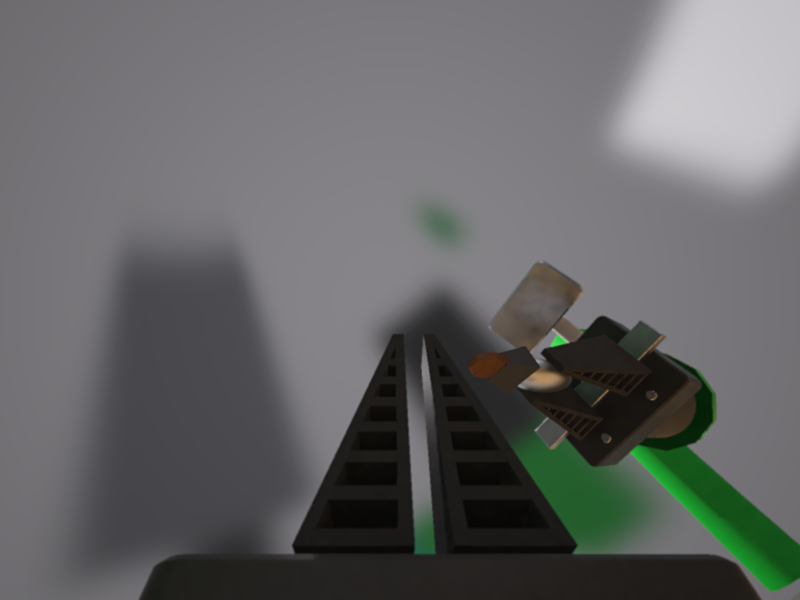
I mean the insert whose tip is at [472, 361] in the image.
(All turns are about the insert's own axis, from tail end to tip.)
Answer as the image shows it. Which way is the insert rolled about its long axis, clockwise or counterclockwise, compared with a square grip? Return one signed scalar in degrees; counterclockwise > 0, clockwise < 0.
-10.1
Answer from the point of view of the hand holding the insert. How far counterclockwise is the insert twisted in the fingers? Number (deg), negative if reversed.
10.1
